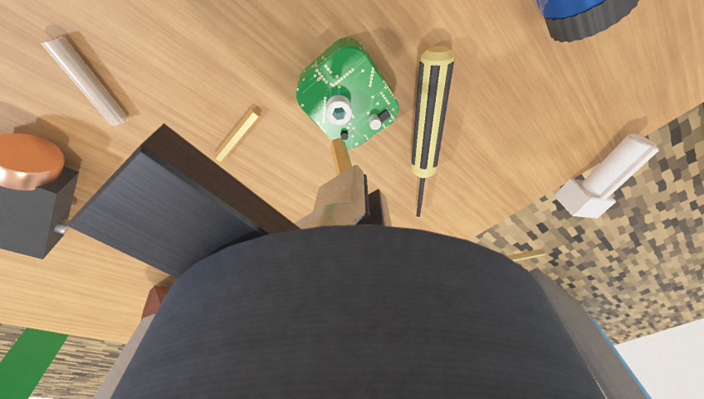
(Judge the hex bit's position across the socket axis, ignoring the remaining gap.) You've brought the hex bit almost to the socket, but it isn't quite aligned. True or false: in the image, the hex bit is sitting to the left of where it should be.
True
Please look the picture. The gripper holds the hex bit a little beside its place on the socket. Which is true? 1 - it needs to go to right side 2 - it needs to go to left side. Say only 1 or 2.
1
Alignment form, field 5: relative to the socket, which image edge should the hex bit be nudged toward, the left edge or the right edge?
Right edge
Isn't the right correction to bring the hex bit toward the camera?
Yes
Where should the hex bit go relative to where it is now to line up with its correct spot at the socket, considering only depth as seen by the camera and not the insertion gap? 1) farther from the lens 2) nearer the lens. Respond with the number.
2
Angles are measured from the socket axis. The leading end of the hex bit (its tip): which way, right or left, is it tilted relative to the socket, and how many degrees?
Left, 5°
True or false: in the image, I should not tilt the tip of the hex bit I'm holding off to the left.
True
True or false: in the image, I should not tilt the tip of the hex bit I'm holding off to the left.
True
